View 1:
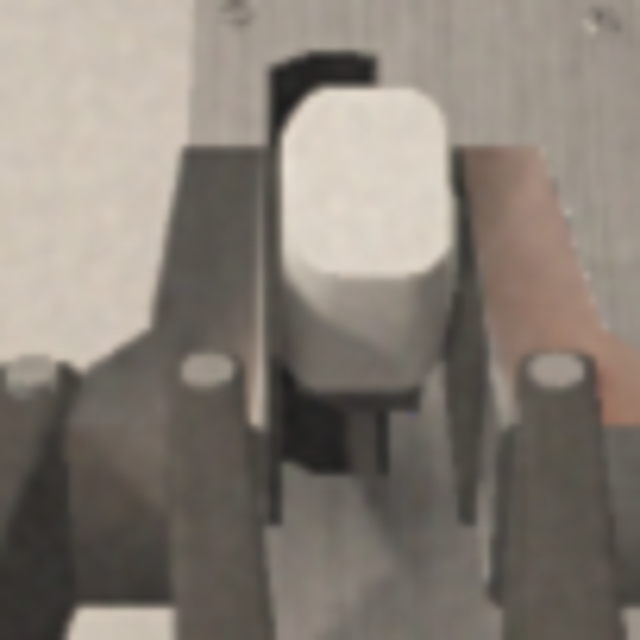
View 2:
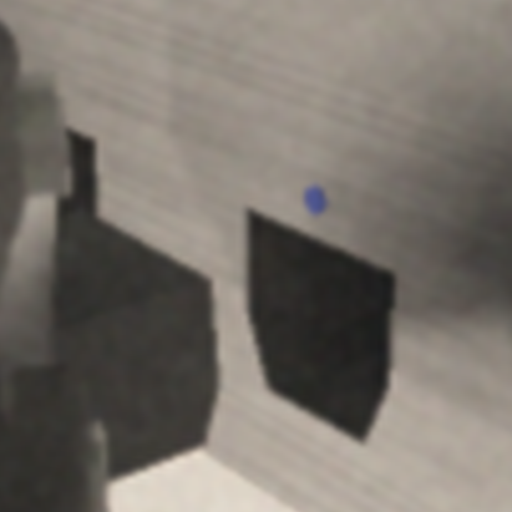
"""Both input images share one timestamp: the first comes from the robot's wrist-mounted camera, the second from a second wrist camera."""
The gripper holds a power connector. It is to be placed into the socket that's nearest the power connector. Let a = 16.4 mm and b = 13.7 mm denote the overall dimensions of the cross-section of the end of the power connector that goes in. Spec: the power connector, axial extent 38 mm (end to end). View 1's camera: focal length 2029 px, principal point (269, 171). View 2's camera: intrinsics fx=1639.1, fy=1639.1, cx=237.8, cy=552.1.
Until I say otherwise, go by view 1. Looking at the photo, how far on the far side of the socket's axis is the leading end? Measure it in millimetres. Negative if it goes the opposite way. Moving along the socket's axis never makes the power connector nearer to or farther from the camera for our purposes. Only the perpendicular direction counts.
3
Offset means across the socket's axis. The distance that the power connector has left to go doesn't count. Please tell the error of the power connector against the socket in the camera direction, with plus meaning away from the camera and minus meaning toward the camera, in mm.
+3 mm
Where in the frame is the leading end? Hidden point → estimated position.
(355, 342)
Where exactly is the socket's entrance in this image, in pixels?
(326, 404)
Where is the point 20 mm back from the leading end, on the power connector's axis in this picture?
(362, 263)
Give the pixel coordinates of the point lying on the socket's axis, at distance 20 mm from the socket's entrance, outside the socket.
(342, 339)
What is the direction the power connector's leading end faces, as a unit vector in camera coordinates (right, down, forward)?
[0.00, 0.48, 0.88]
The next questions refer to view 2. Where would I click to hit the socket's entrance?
(315, 330)
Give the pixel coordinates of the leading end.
(156, 331)
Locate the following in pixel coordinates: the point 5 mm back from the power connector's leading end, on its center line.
(96, 352)
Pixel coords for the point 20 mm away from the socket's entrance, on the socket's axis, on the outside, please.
(85, 402)
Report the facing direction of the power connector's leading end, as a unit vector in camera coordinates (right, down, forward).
[0.82, -0.35, 0.45]
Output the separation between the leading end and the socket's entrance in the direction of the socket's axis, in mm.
12
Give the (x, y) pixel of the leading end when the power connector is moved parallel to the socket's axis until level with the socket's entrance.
(292, 291)
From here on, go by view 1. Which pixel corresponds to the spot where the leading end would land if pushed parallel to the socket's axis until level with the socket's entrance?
(344, 381)
